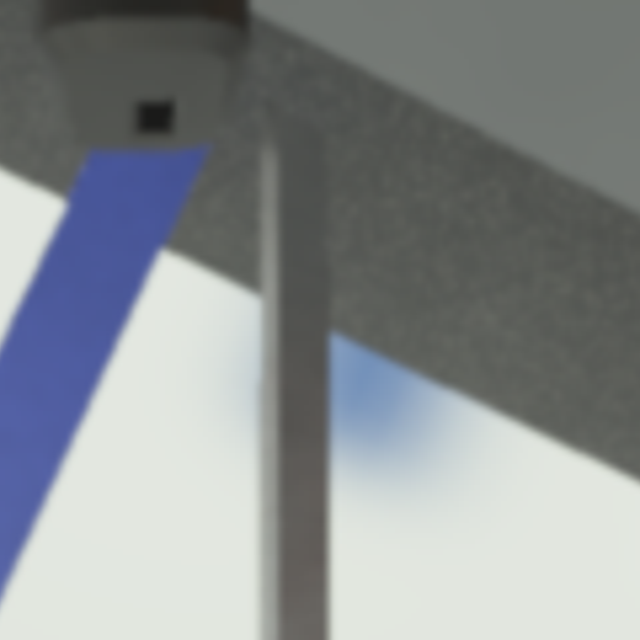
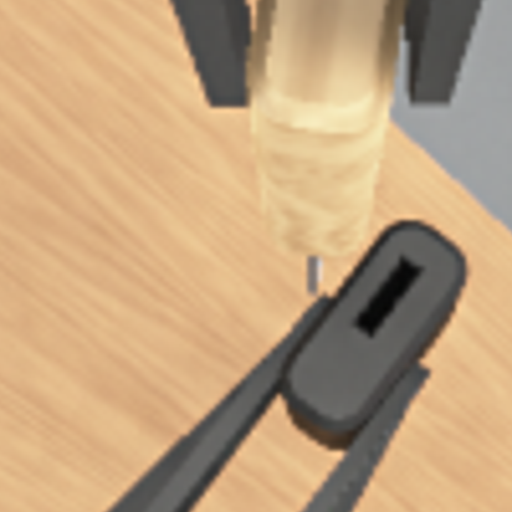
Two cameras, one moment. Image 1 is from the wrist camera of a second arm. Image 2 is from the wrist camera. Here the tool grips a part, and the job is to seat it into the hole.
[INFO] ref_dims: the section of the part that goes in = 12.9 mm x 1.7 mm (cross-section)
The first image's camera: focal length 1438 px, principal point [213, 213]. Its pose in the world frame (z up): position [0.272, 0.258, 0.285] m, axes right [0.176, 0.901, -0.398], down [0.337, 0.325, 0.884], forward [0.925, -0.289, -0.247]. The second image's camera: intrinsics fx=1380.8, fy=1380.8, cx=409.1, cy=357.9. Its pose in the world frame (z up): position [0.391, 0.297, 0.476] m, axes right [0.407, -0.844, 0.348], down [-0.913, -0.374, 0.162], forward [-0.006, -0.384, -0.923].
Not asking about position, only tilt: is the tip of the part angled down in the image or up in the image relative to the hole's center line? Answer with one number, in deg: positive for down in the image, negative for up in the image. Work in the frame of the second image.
-2
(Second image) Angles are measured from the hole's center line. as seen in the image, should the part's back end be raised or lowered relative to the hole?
it should be raised.
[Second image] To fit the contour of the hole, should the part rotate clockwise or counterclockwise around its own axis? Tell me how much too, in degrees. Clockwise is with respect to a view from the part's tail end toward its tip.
clockwise, 28°
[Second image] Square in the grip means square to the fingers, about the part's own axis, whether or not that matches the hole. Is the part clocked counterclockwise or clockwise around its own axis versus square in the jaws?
clockwise
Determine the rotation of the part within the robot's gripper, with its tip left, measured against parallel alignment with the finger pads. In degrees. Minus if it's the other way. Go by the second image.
1
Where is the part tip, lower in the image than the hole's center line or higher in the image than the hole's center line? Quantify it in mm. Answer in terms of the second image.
higher, 5.8 mm
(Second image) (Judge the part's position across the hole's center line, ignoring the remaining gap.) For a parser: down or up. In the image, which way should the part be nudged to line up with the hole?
down
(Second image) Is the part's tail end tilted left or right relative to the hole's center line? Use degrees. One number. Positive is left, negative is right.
-1
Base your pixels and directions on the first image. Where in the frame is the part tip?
[295, 117]
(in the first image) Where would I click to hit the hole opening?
[155, 120]
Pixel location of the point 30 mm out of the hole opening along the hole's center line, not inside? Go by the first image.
[162, 430]
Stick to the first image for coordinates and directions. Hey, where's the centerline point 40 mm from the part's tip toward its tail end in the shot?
[296, 543]
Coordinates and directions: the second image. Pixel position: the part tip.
[317, 263]
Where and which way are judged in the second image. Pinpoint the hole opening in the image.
[387, 296]
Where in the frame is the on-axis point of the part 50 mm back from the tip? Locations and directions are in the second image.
[320, 193]
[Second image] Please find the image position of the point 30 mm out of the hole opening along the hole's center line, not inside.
[394, 257]
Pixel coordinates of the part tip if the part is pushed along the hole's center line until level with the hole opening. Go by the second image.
[317, 263]
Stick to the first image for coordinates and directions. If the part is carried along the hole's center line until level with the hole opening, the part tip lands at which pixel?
[295, 111]
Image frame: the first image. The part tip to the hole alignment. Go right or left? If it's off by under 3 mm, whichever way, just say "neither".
left
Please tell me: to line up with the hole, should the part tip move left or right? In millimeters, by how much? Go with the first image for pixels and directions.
left, 13.7 mm
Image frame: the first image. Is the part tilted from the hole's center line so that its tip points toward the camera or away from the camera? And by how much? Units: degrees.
away, 1°
